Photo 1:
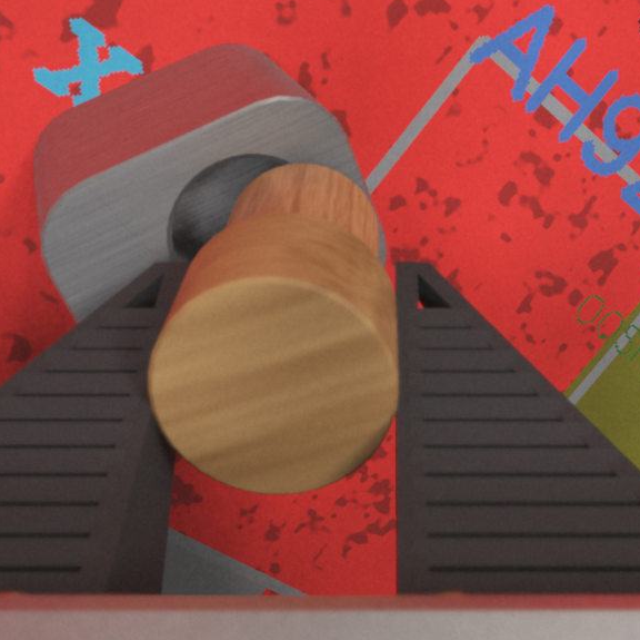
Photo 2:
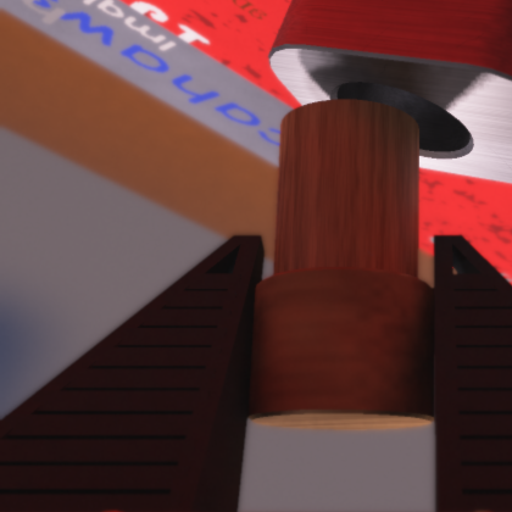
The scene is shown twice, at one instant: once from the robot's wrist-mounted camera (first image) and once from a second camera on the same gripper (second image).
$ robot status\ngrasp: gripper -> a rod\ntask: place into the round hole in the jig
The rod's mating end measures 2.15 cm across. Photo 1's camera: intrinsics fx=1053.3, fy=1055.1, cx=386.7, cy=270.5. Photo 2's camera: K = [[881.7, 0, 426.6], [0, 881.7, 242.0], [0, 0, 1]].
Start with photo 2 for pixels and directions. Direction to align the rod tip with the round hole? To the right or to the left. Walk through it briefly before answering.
Leading end at (350,129), round hole at (401,122)
Gap along the axis ≈ 3.6 mm
Pushed straight in, it lands at (358,109)
Its miss has a component of 45.3 px to the left
Scale that way ≈ 6.43 px/mm
Offset = 45.3 / 6.43 = 7.0 mm
Answer: Right
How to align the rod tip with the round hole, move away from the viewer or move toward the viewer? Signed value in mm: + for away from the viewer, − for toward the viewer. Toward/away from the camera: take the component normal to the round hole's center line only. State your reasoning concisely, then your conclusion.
Photo 2: leading end at (350,129), round hole at (401,122)
Photo 1: leading end at (304,235), round hole at (249,232)
Let g be the gap along the axis, d the offset away from photo 2's camera, and s the offset to the right in photo 2
s ≈ -7.0 mm
In photo 2 it looks 3.8 mm out along the axis: 0.93 g + 0.38 d + 0.01 s = 3.8
In photo 1 it looks 4.2 mm out along the axis: 0.4 g - 0.73 d - 0.55 s = 4.2
Solving: g = 3.6 mm, d = 1.5 mm
Answer: -1.5
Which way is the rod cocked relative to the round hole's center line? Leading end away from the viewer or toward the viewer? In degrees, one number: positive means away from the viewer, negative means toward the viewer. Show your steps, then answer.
If it were straight, the rod would be seen about 69° from end-on
It's seen about 66° from end-on
Its rear end leans 69 - 66 = 3° toward the viewer, so its leading end points away from the viewer
Answer: +3
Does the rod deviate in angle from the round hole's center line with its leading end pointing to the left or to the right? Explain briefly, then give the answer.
Leading end at (350,129)
30 mm back along its center line: (345,319)
If it were straight, that would be at (280,308)
The difference has a component of 64.1 px to the right
At about 6.86 px/mm, that's 64.1 / 6.86 = 9.3 mm
Its rear end leans asin(9.3 / 30) = 18° that way, so its leading end points to the left
Answer: Left
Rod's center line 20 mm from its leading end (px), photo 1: (292,293)
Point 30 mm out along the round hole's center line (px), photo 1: (300,318)
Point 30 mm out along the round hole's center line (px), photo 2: (334,301)
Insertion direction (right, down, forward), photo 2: [0.32, -0.91, 0.27]
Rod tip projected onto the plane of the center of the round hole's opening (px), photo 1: (297,226)
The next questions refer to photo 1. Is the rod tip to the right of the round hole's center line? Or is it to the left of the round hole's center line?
Right
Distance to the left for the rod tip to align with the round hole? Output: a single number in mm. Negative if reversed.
+7.2
